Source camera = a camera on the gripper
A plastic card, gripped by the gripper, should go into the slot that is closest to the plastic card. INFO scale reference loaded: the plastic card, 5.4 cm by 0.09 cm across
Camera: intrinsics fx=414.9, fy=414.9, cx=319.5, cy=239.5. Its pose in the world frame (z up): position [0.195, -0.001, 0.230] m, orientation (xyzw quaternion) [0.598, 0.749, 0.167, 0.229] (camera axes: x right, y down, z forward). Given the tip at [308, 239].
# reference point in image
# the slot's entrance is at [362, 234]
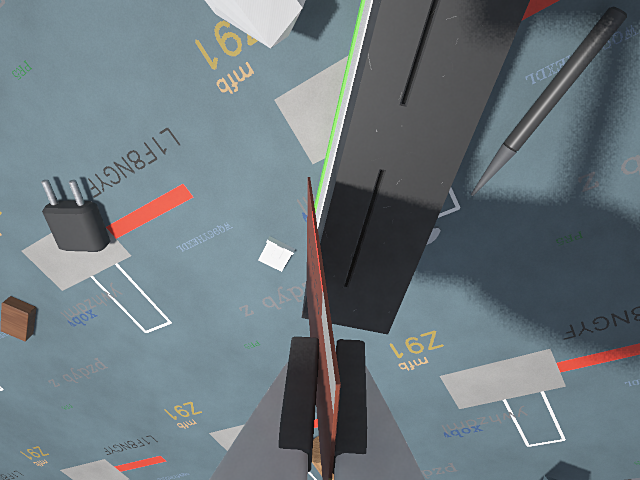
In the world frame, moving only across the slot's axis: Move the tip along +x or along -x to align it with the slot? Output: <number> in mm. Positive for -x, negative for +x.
6
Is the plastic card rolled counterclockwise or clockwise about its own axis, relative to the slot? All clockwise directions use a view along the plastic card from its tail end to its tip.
counterclockwise
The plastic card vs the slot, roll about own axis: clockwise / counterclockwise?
counterclockwise
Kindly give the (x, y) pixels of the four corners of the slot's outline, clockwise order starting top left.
[379, 173], [383, 173], [347, 286], [344, 285]
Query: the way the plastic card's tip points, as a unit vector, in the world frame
[-0.01, -0.23, -0.97]
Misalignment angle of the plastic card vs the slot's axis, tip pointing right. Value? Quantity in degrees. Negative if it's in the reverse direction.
-8
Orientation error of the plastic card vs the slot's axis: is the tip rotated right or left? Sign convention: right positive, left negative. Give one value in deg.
-8
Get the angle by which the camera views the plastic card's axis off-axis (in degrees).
35 degrees
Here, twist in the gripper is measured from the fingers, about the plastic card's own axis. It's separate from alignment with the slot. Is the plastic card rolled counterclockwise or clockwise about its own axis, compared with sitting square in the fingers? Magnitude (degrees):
0 degrees
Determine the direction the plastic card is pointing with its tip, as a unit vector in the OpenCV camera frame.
[-0.08, -0.57, 0.82]
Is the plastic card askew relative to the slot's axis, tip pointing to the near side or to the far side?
near side
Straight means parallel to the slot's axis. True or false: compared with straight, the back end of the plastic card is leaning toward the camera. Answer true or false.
false
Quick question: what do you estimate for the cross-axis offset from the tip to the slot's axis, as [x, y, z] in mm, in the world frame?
[-6.0, 20.1, -1.8]
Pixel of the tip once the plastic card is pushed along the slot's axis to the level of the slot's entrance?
[308, 238]
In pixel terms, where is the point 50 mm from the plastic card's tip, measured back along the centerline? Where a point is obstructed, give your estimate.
[318, 337]
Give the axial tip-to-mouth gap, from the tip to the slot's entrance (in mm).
1 mm
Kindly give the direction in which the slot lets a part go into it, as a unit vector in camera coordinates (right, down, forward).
[0.06, -0.54, 0.84]
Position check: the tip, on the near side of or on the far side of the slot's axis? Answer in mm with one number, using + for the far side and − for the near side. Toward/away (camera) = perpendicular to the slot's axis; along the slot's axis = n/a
3
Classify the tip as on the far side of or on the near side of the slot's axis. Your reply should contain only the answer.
far side
